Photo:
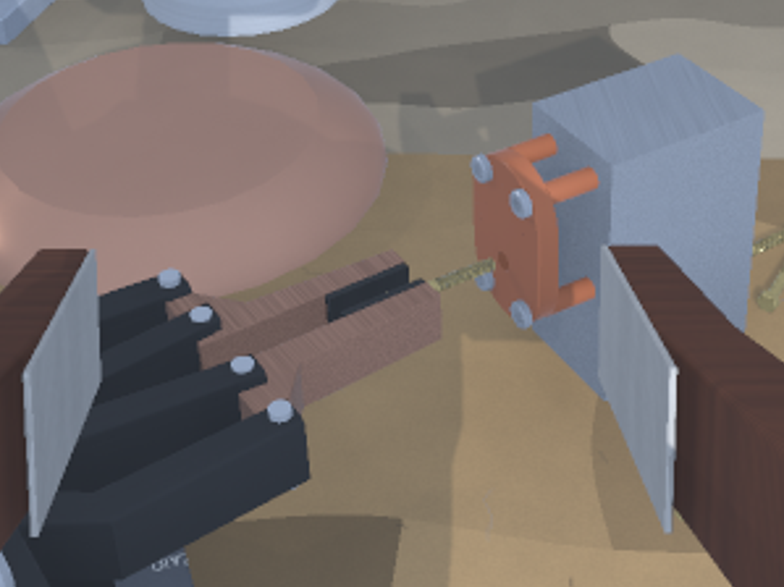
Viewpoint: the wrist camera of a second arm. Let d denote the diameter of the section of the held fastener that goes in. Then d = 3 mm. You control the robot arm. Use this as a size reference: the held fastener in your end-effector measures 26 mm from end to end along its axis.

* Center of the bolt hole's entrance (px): (503, 261)
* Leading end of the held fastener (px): (492, 263)
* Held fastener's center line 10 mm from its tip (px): (452, 279)
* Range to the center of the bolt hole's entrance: 34.6 cm
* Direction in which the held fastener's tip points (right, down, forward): [0.89, -0.29, 0.36]
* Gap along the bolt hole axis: 2.7 mm
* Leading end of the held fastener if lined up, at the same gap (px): (492, 265)
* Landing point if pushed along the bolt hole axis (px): (503, 259)
